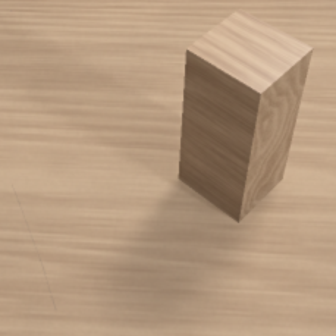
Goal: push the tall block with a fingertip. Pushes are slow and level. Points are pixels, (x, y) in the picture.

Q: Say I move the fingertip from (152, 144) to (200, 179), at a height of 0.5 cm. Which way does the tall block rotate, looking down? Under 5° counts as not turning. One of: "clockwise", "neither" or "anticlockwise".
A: anticlockwise
